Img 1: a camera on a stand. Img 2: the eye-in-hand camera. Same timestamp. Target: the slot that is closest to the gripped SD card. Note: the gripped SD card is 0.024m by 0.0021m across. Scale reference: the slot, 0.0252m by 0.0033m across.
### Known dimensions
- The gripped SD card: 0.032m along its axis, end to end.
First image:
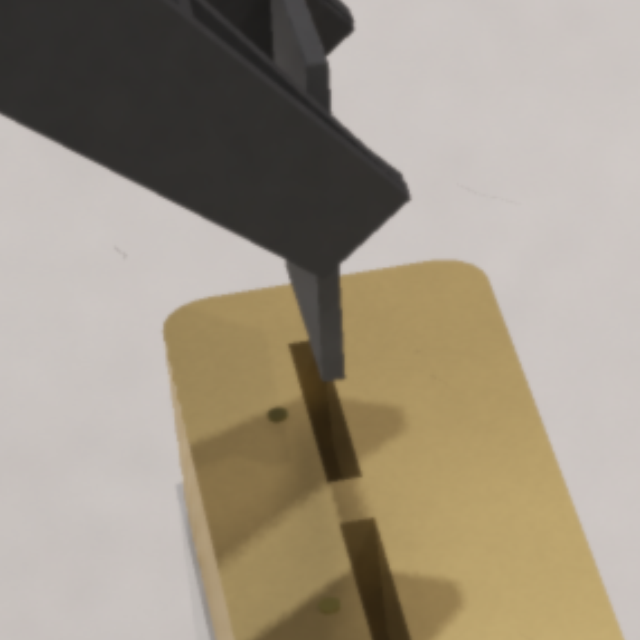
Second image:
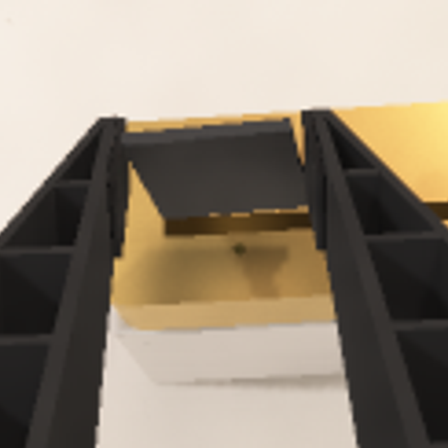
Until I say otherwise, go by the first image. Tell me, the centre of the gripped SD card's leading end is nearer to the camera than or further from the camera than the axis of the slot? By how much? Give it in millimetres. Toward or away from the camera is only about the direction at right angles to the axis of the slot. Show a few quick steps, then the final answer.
The first image: leading end at (314, 323), slot at (324, 408)
The second image: leading end at (236, 207), slot at (238, 223)
Let g be the gap along the axis, d the offset away from the first image's camera, and s the offset to the right in the first image
s ≈ 0.0 mm
In the first image it looks 8.0 mm out along the axis: 0.84 g + 0.54 d = 8.0
In the second image it looks 0.2 mm across the axis (right is positive): -0.97 d + 0.25 s = 0.2
Solving: g = 9.7 mm, d = -0.2 mm
=> Nearer, 0.2 mm
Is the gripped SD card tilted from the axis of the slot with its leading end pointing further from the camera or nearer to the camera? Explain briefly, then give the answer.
Leading end at (314, 323)
30 mm back along its center line: (299, 32)
If it were straight, that would be at (283, 44)
The difference has a component of 11.9 px further from the camera
At about 5.09 px/mm, that's 11.9 / 5.09 = 2.3 mm
Its rear end leans asin(2.3 / 30) = 4° that way, so its leading end points nearer to the camera
=> Nearer
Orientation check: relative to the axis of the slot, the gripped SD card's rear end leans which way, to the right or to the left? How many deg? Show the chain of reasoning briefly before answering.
Leading end at (314, 323)
30 mm back along its center line: (299, 32)
If it were straight, that would be at (283, 44)
The difference has a component of 16.9 px to the right
At about 11.12 px/mm, that's 16.9 / 11.12 = 1.5 mm
Its rear end leans asin(1.5 / 30) = 3° that way, so its leading end points to the left
=> Right, 3 deg
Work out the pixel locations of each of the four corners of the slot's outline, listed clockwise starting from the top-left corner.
(287, 343), (321, 338), (362, 476), (327, 482)
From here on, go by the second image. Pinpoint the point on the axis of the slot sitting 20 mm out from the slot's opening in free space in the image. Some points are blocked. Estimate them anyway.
(230, 189)
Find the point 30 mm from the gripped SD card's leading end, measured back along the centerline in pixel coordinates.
(207, 137)
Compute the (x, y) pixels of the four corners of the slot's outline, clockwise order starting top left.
(163, 218), (312, 209), (314, 228), (164, 237)
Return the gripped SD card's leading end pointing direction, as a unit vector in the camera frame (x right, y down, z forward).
[0.20, 0.40, 0.90]
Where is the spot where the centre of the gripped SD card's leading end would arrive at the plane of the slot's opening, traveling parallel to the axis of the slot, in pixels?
(239, 223)
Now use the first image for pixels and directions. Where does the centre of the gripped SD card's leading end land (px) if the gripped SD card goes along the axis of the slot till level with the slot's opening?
(324, 409)
